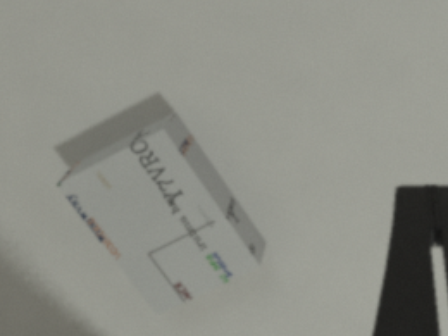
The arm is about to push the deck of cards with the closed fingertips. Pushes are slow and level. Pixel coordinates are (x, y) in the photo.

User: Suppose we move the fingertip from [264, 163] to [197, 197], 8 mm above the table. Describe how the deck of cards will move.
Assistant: It slides along with almost no turn.
